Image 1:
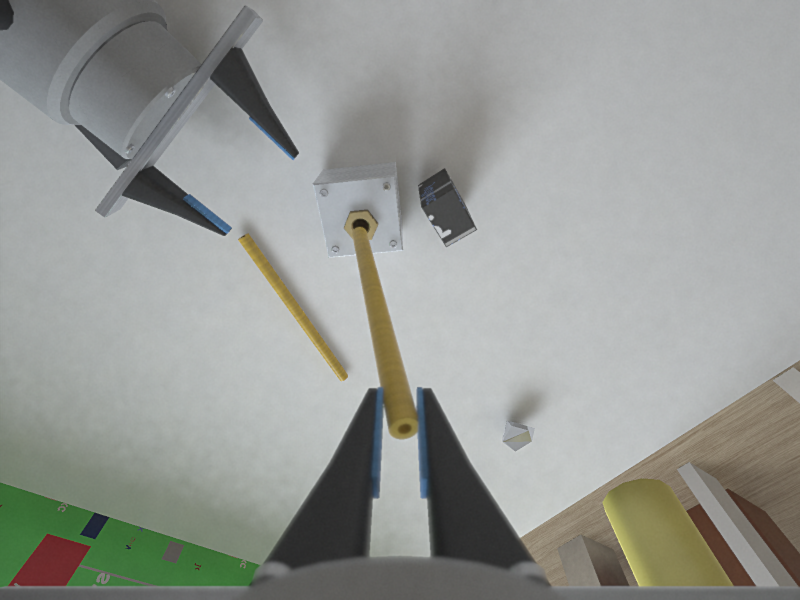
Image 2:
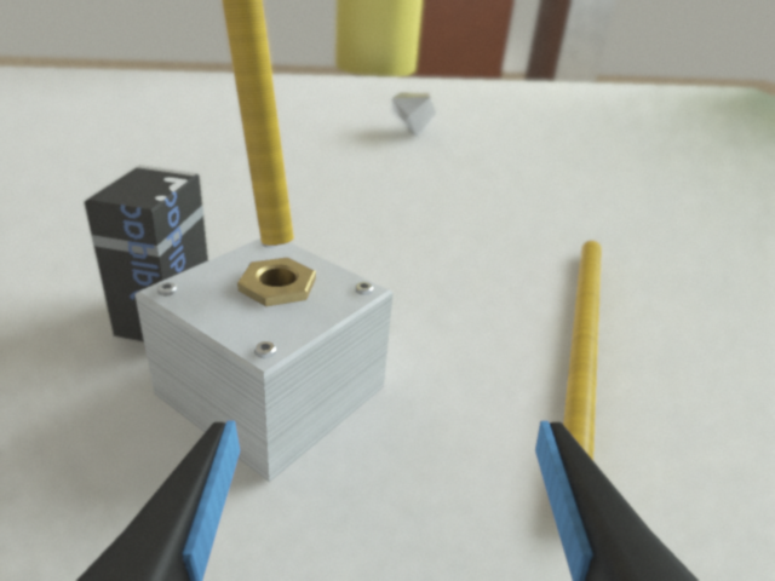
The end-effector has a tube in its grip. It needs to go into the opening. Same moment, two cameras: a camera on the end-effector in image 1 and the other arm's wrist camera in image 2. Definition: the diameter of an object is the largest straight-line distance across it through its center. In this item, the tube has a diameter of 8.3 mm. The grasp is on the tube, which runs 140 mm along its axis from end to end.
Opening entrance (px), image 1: (360, 226)
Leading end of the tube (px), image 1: (359, 234)
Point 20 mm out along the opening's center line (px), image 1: (357, 240)
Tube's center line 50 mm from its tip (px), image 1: (368, 273)
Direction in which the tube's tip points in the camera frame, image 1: [-0.17, -0.50, 0.85]
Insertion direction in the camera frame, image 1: [0.00, -0.51, 0.86]
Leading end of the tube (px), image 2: (277, 239)
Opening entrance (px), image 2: (277, 275)
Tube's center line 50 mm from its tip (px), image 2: (244, 18)
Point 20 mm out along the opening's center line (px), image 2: (275, 204)
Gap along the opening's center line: 10.3 mm
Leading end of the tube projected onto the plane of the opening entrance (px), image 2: (278, 274)
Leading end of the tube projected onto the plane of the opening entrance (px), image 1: (361, 227)
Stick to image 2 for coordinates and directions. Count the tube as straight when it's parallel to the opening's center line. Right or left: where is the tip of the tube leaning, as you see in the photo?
right
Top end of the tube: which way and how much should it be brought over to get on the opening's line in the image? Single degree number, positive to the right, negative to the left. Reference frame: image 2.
6°
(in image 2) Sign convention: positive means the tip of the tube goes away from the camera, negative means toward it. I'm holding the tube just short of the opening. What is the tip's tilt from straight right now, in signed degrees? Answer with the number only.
-8
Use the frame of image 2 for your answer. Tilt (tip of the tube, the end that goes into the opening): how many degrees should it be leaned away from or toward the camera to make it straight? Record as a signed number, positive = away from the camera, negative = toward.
8°
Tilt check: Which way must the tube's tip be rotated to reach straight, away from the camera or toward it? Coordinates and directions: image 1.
The tip must be rotated 3° toward the camera.
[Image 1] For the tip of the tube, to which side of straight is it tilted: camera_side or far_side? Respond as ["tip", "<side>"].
["tip", "far_side"]
